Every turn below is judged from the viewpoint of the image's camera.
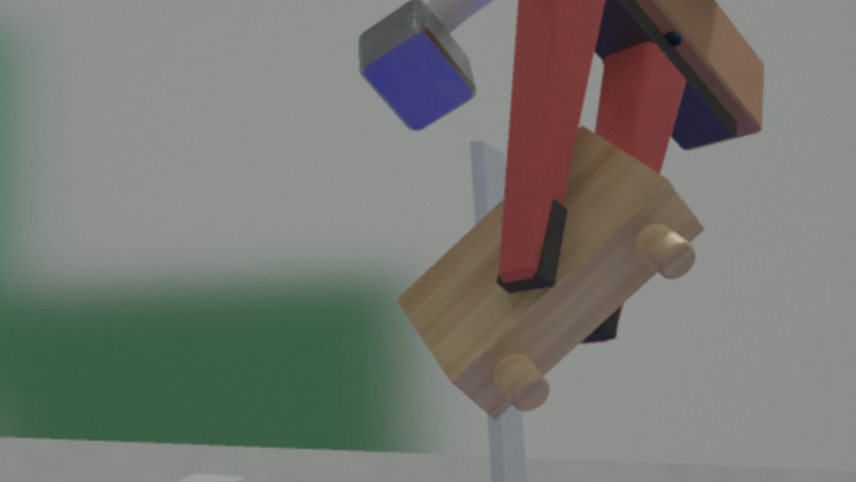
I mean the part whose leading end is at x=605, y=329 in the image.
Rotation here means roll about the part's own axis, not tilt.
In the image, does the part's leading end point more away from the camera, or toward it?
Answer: toward
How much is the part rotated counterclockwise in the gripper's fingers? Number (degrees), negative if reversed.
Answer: -5
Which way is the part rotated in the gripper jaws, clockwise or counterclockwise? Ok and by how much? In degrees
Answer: clockwise, 5 deg
